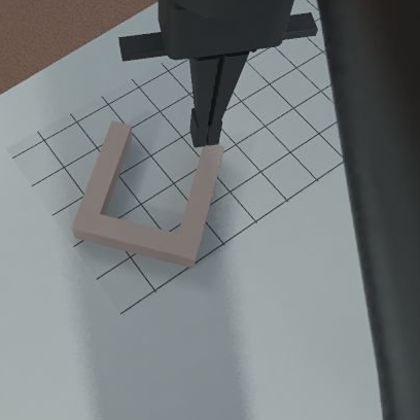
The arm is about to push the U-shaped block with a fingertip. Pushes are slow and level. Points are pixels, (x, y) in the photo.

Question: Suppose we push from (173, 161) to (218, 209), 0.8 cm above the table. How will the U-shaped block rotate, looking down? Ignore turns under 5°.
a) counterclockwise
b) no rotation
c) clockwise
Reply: c
